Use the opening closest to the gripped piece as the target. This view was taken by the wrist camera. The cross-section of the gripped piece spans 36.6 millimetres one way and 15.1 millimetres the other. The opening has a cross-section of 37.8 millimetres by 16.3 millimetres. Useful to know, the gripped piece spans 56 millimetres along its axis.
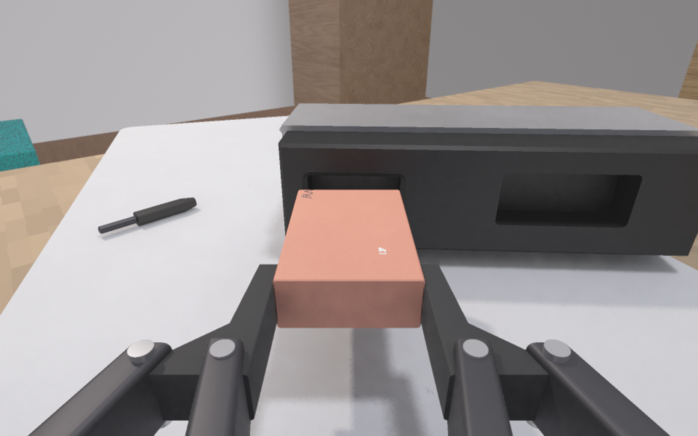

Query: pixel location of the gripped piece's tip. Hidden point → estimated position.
(348, 208)

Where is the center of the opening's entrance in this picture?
(353, 196)

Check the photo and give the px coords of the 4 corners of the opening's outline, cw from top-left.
(306, 176), (401, 178), (399, 215), (308, 213)

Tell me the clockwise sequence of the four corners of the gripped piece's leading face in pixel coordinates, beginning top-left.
(298, 189), (399, 189), (397, 226), (300, 226)

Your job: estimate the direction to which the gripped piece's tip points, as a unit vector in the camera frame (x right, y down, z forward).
[0.00, -0.45, 0.89]

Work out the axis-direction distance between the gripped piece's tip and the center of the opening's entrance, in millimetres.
17.4 mm

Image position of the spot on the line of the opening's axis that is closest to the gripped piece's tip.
(351, 215)

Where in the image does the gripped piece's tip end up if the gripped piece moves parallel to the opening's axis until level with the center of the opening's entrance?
(351, 190)

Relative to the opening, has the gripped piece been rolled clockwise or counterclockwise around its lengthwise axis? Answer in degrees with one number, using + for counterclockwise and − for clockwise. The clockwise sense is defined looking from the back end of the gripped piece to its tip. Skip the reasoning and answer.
0

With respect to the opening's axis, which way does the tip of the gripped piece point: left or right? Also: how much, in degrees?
left, 3°

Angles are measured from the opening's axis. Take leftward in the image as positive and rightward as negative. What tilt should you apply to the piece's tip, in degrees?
-3°

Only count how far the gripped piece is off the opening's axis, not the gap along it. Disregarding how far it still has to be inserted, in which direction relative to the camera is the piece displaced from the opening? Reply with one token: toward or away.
toward
